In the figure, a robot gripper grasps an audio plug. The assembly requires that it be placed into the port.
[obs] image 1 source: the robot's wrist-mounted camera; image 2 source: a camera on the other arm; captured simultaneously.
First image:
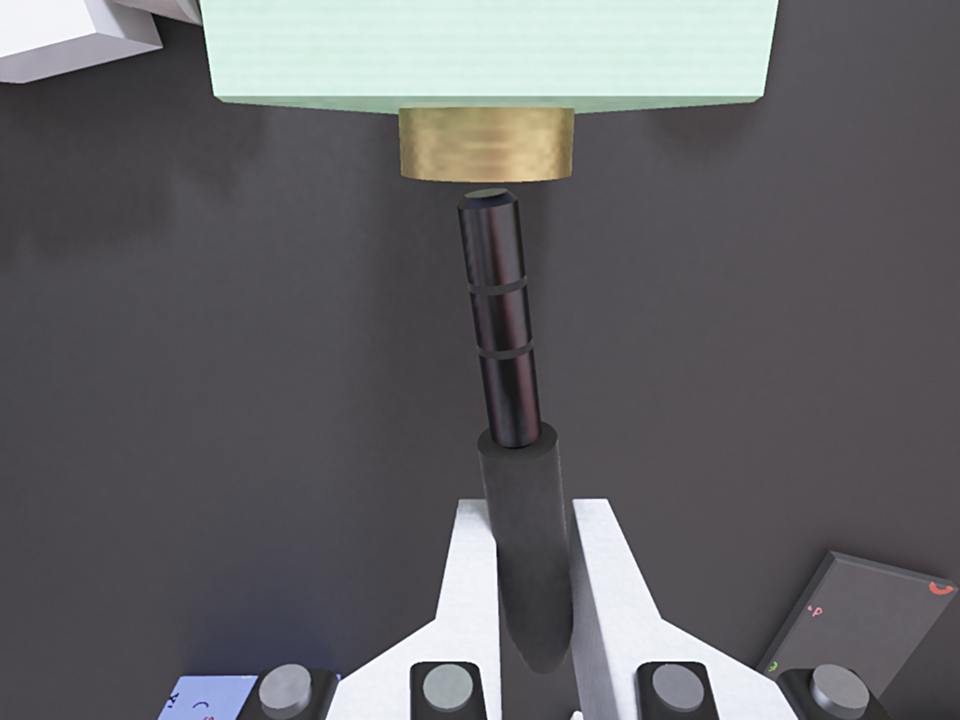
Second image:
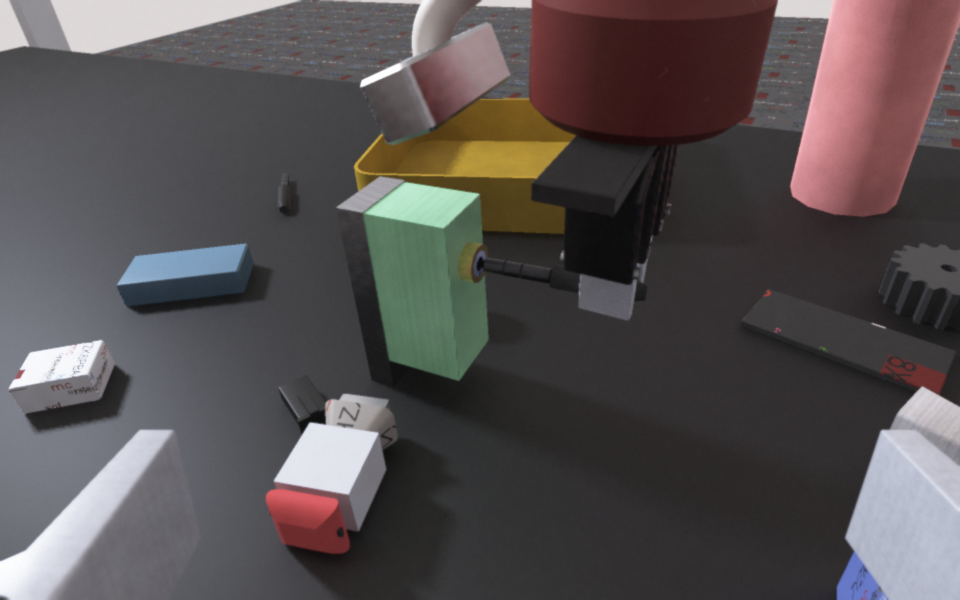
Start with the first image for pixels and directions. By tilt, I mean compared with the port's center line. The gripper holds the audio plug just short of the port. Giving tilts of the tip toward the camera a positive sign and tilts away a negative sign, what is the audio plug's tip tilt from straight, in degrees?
+3°
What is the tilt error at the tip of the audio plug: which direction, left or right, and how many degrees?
Left, 8°
